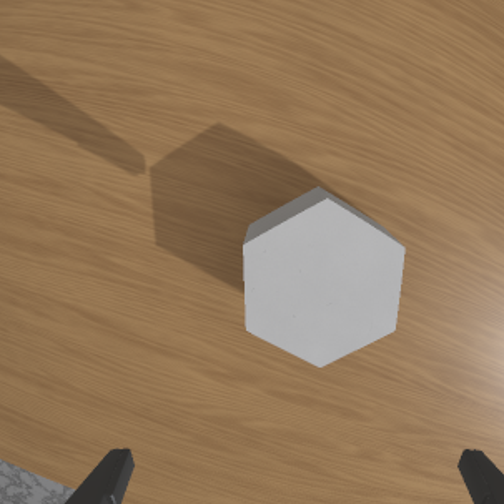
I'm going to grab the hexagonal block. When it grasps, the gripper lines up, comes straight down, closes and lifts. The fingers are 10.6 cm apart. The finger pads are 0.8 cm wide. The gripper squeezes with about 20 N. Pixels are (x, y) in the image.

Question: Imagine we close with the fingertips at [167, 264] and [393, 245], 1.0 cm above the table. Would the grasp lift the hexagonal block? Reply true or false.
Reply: true
